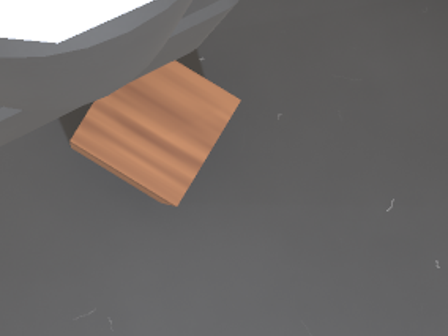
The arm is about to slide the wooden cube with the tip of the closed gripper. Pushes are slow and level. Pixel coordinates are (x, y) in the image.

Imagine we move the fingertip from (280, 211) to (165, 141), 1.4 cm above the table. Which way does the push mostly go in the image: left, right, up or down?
left

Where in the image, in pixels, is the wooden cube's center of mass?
(148, 126)

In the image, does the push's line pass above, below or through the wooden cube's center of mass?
Through it

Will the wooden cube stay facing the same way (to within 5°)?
Yes.
